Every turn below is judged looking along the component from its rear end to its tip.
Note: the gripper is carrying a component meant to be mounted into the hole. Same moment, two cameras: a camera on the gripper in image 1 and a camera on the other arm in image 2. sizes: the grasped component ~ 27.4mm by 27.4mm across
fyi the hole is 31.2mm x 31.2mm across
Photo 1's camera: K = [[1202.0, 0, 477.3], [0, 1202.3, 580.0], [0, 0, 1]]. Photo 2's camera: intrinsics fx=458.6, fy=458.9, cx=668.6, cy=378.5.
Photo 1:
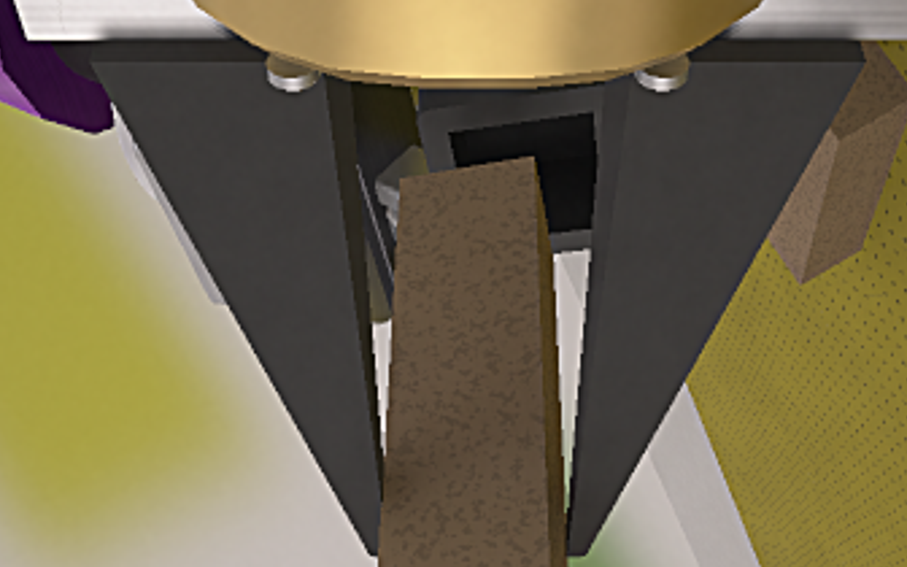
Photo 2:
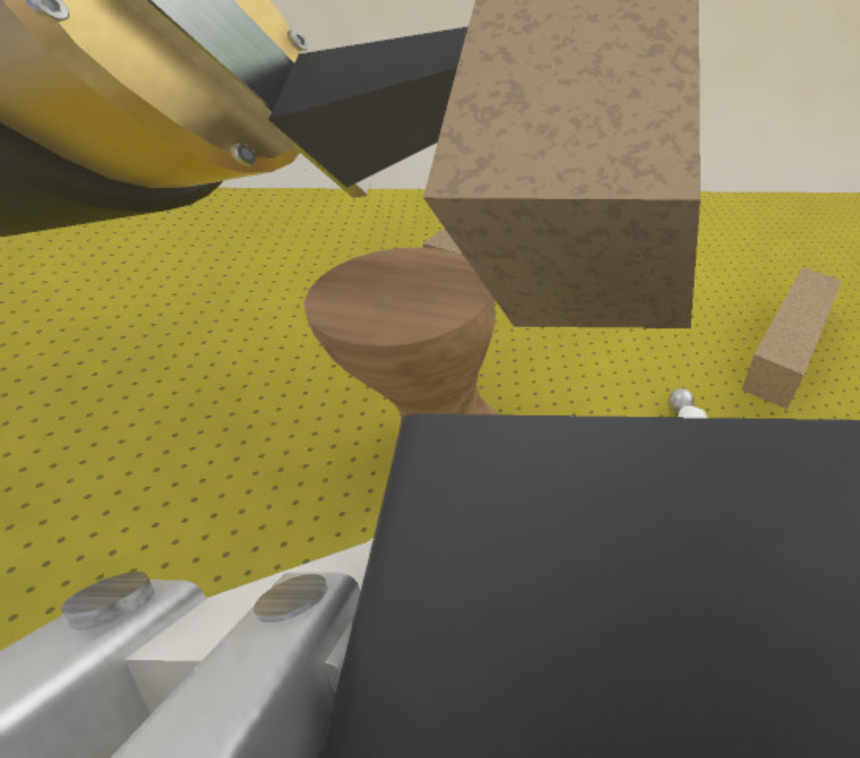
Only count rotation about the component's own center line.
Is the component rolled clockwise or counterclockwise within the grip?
counterclockwise
